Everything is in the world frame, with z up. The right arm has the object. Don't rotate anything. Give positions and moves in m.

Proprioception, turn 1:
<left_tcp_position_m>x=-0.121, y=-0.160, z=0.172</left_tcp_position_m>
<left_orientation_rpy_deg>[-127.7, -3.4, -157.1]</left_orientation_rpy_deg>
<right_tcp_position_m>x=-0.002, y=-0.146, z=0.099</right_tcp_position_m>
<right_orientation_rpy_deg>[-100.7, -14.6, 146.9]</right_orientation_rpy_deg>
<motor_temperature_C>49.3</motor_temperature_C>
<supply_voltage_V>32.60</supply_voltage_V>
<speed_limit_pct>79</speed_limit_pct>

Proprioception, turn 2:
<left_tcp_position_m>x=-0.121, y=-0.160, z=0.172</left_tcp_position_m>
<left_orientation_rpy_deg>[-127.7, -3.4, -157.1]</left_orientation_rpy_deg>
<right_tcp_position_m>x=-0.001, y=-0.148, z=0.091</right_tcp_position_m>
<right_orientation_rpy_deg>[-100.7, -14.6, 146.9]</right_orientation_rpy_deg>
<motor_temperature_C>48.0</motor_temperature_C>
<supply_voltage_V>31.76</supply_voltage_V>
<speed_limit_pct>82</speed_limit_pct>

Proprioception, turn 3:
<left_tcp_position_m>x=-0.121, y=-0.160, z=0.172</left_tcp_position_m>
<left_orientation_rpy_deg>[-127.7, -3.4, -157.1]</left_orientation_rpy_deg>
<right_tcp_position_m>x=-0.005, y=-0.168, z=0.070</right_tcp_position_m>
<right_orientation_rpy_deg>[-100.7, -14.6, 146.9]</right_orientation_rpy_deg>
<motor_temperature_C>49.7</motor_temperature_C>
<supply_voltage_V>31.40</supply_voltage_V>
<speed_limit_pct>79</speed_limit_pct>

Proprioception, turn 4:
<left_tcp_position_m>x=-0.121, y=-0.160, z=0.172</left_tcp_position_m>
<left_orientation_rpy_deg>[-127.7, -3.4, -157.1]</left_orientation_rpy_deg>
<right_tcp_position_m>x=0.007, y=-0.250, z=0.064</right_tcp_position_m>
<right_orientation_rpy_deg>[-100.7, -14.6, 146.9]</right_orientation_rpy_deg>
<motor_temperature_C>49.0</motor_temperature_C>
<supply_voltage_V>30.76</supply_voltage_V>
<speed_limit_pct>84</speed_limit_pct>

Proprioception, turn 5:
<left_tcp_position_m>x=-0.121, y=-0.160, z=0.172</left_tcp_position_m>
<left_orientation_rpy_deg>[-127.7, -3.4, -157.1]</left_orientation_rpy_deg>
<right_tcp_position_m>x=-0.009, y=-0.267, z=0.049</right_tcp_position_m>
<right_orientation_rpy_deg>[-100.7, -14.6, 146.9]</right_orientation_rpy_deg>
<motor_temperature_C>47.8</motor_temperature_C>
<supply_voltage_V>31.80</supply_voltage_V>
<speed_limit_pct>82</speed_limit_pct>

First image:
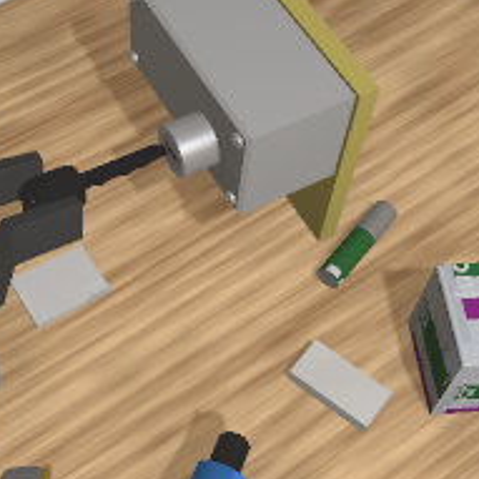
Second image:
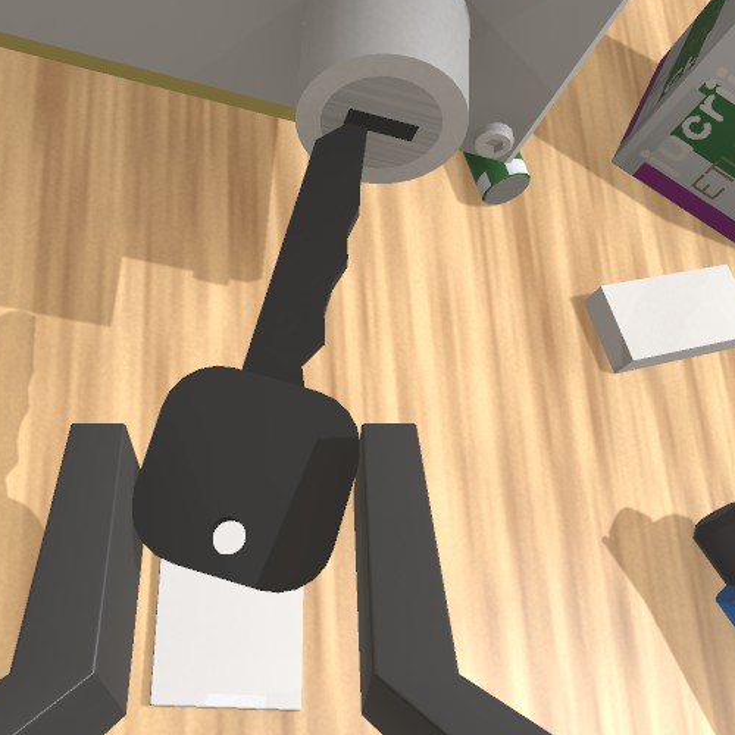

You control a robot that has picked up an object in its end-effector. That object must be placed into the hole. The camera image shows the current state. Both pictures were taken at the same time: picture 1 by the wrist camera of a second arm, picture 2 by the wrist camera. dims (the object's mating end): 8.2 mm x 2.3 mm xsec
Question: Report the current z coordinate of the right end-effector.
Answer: 0.049 m

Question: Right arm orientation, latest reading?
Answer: [-100.7, -14.6, 146.9]
